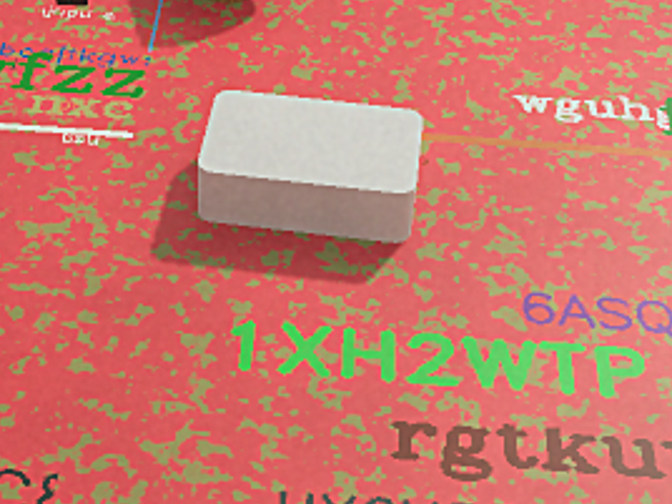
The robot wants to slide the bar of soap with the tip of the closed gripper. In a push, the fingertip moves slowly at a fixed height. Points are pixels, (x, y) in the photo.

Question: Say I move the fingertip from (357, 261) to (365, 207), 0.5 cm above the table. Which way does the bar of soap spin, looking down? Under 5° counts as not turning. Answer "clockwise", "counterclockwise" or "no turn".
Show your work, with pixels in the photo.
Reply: In the photo, it goes mostly up.
The center of mass is at (311, 164). Projected to the push's height, it's at (310, 178).
The push's line passes right of the center of mass.
Pushing up, right of the center of mass, turns it counterclockwise.
Answer: counterclockwise
